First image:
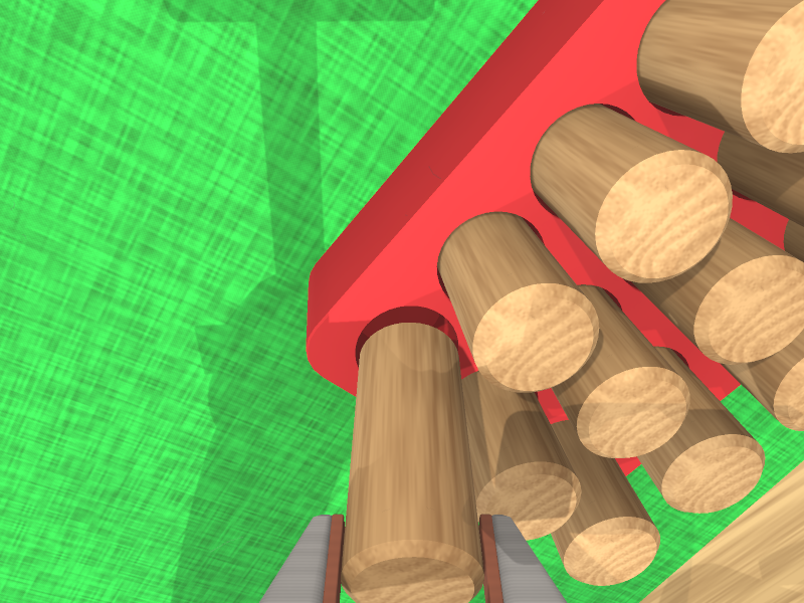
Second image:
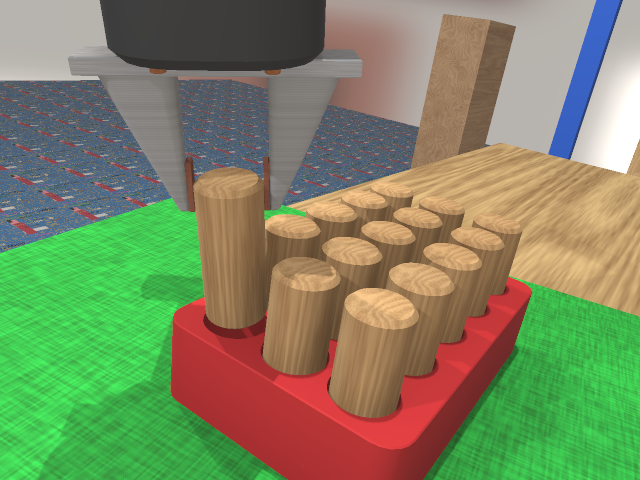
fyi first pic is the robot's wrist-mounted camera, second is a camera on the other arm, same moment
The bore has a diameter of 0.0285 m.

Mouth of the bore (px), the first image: x=407, y=351
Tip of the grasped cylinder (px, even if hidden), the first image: x=409, y=356
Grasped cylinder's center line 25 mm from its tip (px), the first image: x=410, y=427
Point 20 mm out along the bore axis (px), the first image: x=417, y=396
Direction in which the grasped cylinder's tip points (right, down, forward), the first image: [0.00, -0.59, 0.81]
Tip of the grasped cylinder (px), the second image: x=236, y=312
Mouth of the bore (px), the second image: x=236, y=320
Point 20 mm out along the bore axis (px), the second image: x=239, y=280
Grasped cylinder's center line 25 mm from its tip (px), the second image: x=233, y=265
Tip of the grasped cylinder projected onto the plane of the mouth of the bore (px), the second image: x=236, y=319
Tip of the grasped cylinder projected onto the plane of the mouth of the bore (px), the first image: x=407, y=349
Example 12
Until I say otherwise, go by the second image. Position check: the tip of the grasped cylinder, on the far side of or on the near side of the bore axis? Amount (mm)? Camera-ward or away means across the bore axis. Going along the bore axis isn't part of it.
Far side, 0.6 mm
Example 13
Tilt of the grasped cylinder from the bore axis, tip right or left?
Right
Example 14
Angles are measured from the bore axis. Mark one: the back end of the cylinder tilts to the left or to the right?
left
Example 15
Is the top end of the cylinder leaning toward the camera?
Yes
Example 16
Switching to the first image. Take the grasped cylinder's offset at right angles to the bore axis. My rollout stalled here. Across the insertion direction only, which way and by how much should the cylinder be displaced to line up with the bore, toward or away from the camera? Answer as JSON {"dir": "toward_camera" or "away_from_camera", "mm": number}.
{"dir": "away_from_camera", "mm": 0.6}
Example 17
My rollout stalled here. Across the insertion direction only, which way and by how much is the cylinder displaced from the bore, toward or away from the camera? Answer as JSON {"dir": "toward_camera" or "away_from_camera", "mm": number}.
{"dir": "toward_camera", "mm": 0.6}
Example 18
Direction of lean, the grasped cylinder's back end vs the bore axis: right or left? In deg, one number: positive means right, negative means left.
-8
